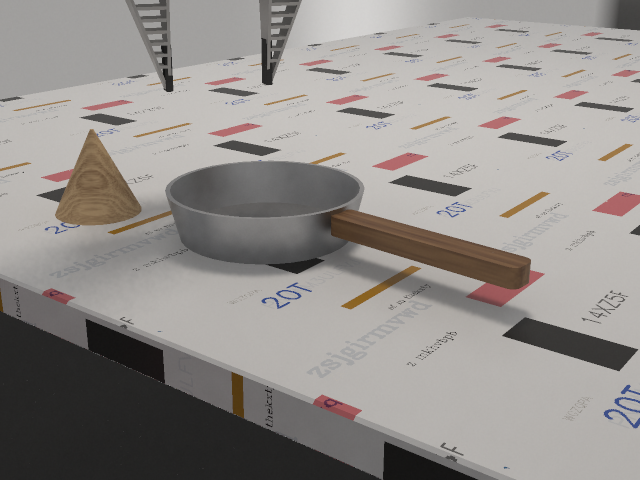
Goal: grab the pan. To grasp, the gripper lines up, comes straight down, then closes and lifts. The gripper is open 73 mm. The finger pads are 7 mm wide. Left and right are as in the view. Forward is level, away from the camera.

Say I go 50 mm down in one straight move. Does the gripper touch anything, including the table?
No.
